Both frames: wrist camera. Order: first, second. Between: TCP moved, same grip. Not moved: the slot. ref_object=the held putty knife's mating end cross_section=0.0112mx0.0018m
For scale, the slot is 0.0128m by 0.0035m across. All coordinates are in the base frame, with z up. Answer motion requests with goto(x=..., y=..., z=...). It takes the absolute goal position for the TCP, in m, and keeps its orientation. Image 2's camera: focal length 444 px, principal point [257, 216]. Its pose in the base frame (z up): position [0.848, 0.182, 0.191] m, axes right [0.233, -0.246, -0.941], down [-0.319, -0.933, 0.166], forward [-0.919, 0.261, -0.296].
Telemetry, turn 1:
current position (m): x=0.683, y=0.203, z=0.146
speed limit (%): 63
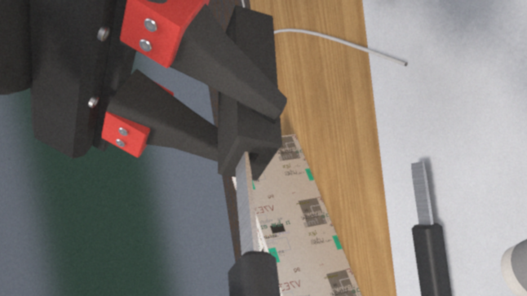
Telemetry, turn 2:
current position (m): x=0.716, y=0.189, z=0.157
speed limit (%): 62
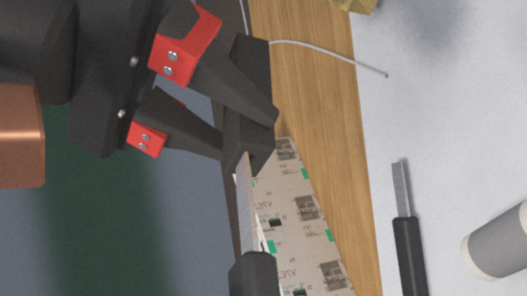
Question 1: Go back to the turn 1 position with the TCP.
goto(x=0.683, y=0.203, z=0.146)
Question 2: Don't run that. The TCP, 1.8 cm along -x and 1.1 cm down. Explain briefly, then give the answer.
Now at x=0.716, y=0.189, z=0.157
Move by x=-0.018, y=0.000, z=-0.011
x: 0.716 - 0.018 = 0.698
y: 0.189 + 0.000 = 0.189
z: 0.157 - 0.011 = 0.146
=> goto(x=0.698, y=0.189, z=0.146)
